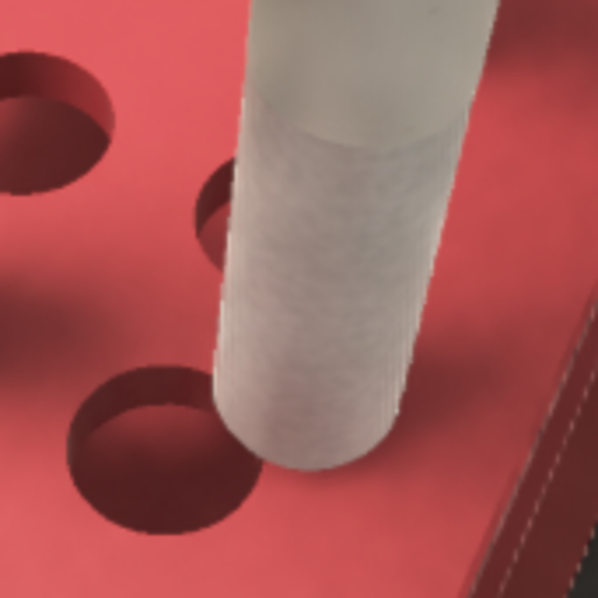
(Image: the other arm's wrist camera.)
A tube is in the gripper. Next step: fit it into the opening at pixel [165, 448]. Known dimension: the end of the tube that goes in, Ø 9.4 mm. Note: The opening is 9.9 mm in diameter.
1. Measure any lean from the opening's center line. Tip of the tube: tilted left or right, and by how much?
Left by 2°

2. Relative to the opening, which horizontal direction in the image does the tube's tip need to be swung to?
Right

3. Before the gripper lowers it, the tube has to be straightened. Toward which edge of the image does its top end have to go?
Left

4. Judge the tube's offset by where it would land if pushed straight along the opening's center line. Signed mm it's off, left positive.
-6.8 mm

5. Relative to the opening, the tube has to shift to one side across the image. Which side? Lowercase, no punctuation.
left

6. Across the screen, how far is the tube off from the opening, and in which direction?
6.8 mm to the right

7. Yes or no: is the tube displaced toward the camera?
No

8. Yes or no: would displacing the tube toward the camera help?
Yes
